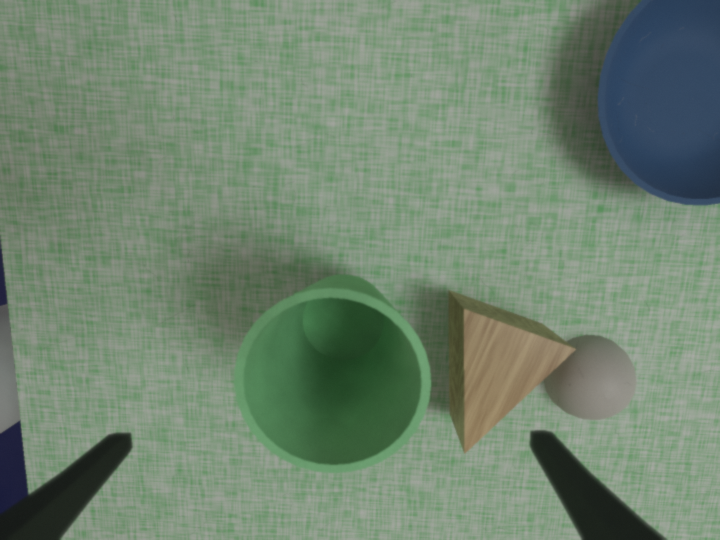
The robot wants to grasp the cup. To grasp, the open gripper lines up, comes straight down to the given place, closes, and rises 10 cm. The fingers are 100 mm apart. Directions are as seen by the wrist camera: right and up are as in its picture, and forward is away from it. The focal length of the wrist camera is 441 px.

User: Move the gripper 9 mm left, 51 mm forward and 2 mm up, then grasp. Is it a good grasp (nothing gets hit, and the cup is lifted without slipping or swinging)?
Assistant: No

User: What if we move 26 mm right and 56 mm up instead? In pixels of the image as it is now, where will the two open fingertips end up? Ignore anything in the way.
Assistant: [234, 218] and [634, 213]

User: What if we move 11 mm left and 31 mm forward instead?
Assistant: [149, 402] and [458, 400]

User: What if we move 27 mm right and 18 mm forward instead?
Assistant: [253, 416] and [598, 414]

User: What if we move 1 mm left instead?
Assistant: [128, 438] and [526, 436]

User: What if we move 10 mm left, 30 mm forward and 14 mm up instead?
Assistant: [148, 361] and [462, 358]

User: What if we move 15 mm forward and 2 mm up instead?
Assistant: [159, 411] and [509, 409]

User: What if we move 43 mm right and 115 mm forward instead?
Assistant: [332, 353] and [527, 351]
